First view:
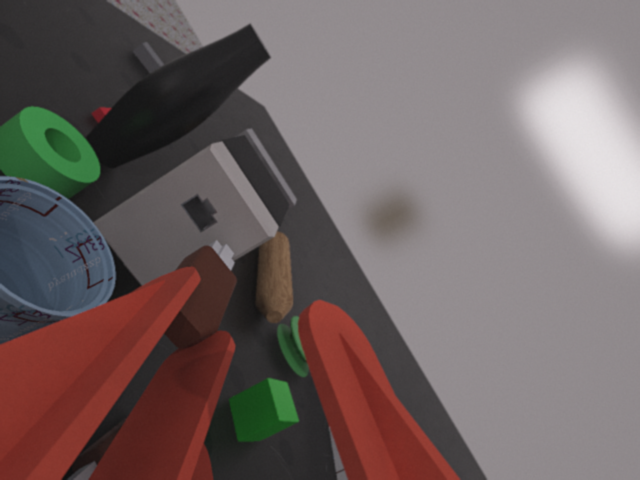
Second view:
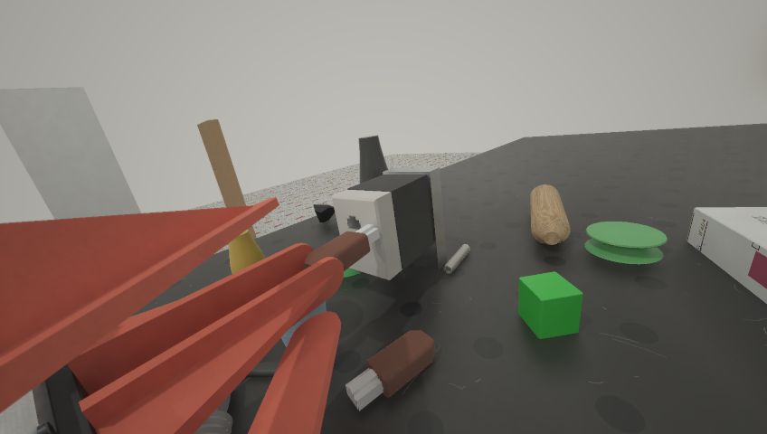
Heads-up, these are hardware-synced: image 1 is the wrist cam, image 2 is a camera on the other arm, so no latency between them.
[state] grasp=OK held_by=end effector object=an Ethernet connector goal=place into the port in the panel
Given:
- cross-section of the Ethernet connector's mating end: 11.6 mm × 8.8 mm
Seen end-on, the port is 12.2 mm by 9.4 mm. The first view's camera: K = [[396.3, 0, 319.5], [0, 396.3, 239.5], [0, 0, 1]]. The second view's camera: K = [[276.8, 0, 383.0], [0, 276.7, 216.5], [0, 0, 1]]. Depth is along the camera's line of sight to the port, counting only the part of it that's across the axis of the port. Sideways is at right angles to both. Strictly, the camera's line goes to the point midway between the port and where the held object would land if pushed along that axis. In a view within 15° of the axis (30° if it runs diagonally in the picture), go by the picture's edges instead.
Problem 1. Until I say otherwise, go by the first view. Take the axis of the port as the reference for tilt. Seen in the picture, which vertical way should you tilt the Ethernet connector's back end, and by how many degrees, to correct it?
Up, 3.2°

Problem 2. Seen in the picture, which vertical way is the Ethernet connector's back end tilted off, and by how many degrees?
Down, 3.2°

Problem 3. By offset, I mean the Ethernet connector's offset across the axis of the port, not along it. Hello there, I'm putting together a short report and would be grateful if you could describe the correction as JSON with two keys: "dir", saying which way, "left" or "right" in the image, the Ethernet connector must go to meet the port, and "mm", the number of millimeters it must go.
{"dir": "left", "mm": 7.1}

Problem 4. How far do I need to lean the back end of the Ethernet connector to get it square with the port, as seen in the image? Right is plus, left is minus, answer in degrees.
-2.0°

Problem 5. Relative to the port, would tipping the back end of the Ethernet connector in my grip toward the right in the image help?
No

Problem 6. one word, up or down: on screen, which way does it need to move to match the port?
up

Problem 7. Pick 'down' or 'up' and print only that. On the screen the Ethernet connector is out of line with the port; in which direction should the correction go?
up

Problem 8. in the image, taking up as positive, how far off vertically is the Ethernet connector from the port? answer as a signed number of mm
-16.8 mm
